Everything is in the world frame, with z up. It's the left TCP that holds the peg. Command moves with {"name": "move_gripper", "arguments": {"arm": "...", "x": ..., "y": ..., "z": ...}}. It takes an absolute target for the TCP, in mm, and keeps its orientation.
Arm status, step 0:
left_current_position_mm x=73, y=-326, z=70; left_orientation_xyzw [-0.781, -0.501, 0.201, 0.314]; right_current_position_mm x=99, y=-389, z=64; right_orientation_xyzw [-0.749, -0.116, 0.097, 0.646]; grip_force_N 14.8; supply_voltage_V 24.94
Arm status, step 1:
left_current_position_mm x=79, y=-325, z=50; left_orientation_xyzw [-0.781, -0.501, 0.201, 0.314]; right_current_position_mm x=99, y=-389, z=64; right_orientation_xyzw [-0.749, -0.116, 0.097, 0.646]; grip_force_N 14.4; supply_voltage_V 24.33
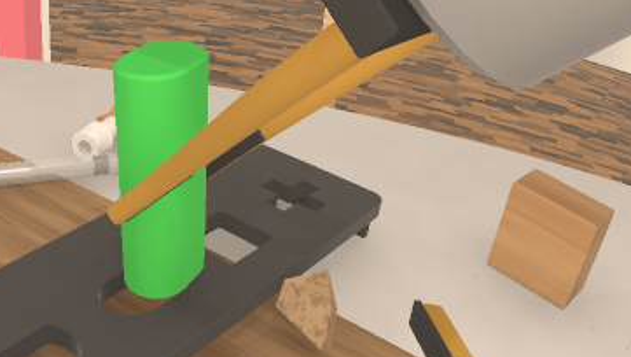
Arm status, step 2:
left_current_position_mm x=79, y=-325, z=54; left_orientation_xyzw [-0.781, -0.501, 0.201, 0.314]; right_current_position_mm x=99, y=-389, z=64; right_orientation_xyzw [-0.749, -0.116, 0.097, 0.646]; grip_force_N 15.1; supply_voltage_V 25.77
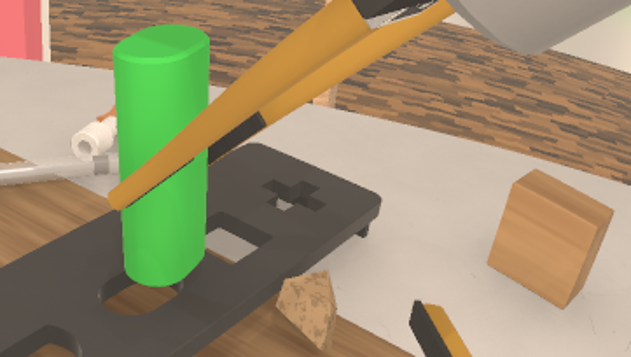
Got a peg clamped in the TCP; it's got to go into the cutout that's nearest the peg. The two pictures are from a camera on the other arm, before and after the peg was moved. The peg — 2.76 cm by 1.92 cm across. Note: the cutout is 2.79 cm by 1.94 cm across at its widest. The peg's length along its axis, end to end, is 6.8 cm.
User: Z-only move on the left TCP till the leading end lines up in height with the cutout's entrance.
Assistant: {"name": "move_gripper", "arguments": {"arm": "left", "x": 79, "y": -325, "z": 46}}

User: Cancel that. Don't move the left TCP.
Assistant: {"name": "move_gripper", "arguments": {"arm": "left", "x": 79, "y": -325, "z": 54}}

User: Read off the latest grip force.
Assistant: 15.1 N
